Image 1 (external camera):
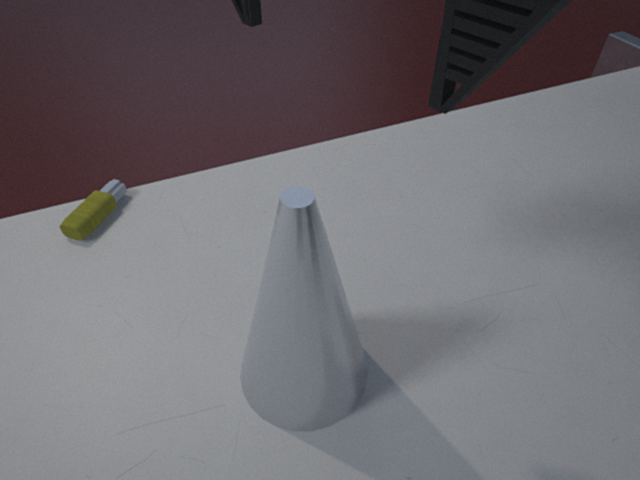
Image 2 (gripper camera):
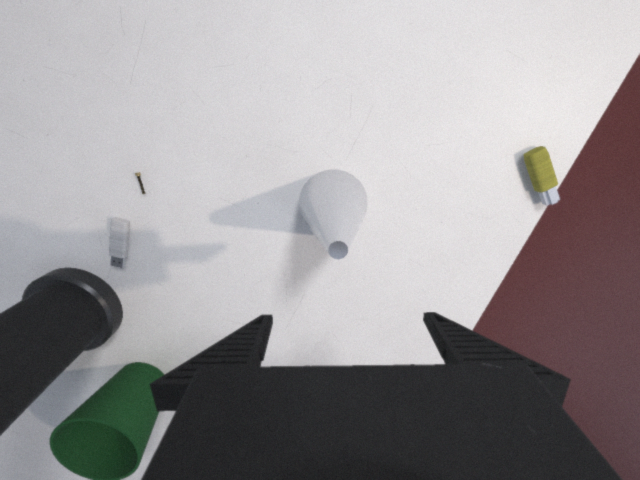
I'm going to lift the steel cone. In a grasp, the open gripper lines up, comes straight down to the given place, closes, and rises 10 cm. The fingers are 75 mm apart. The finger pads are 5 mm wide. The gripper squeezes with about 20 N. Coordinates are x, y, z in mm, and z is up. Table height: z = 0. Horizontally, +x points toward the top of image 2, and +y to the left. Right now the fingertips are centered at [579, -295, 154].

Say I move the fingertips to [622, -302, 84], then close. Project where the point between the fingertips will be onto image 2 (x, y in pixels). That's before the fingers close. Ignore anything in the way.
[353, 201]

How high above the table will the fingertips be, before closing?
84 mm

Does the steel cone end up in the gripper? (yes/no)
no

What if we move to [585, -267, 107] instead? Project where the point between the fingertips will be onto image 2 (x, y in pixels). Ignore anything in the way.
[298, 266]

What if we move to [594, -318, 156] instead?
[398, 295]

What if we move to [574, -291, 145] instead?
[338, 316]

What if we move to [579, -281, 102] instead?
[320, 271]

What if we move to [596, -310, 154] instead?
[380, 287]

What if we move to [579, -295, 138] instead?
[345, 301]

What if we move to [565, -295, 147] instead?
[346, 333]

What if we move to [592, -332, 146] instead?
[420, 288]
